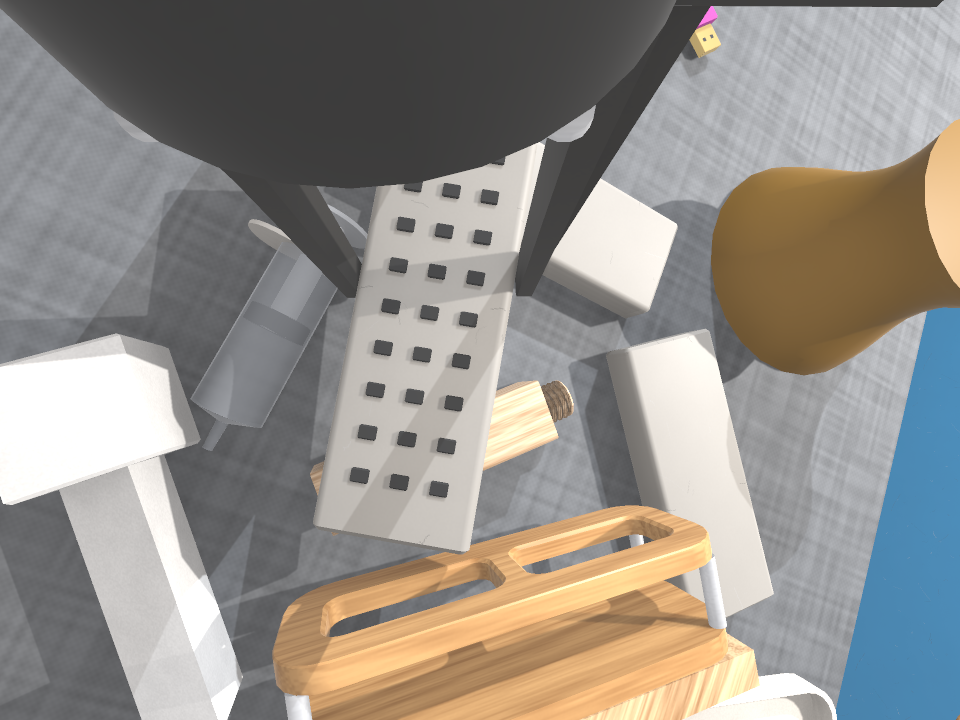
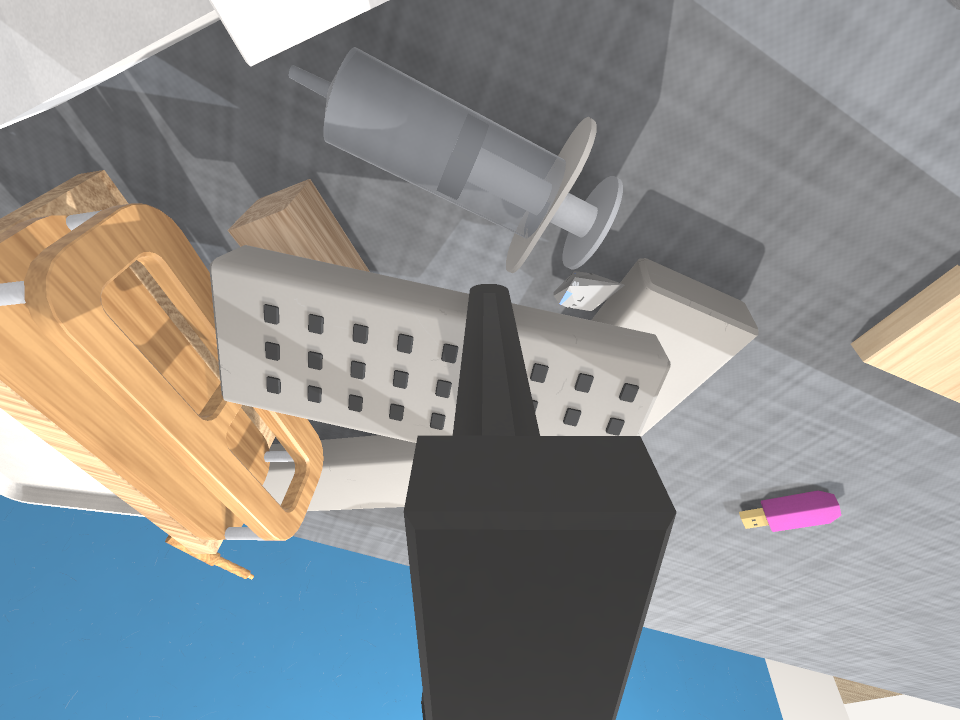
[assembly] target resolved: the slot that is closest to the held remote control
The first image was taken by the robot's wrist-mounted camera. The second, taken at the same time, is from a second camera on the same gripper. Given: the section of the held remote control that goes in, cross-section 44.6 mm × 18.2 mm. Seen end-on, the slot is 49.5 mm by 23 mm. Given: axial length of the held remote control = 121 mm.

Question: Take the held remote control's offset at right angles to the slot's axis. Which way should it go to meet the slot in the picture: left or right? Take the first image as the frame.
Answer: Right
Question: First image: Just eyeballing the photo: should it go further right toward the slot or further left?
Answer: It should go further right.
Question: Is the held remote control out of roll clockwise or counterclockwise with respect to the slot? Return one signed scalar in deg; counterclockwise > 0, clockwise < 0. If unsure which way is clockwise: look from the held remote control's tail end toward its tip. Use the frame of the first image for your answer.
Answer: -16
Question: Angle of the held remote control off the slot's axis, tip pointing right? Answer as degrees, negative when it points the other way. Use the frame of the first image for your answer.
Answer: -19
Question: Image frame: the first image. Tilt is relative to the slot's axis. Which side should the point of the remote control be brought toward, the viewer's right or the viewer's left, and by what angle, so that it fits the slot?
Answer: The viewer's right, 19°
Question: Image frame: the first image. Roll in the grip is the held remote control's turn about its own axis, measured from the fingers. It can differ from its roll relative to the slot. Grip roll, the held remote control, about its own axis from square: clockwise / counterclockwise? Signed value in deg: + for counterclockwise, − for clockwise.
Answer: -1
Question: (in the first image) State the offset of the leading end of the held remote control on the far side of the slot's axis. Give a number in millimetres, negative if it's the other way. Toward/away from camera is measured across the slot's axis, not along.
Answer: 2
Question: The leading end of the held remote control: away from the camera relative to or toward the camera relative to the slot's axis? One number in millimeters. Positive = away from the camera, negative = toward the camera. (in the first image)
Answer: 2
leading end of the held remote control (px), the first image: (394, 533)
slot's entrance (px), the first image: (414, 592)
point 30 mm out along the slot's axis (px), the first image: (398, 489)
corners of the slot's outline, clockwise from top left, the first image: (327, 600), (484, 556), (507, 583), (323, 639)
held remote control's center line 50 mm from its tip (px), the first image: (424, 366)
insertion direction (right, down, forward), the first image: [0.16, 0.99, -0.03]
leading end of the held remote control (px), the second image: (231, 324)
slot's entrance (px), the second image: (182, 341)
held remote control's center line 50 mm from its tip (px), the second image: (398, 360)
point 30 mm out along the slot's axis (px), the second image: (272, 334)
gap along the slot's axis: 17 mm
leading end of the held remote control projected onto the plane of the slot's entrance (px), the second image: (181, 328)
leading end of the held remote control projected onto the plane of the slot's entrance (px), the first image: (403, 591)
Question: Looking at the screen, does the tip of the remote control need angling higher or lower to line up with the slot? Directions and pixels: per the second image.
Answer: Lower
